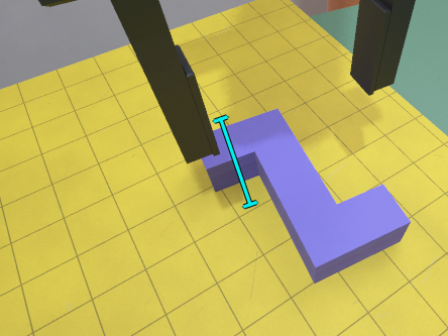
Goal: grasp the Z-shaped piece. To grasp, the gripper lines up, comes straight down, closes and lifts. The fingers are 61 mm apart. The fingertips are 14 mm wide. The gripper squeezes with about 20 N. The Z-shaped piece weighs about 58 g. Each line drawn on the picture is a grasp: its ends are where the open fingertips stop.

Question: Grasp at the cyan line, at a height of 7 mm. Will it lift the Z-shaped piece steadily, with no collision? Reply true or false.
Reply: true
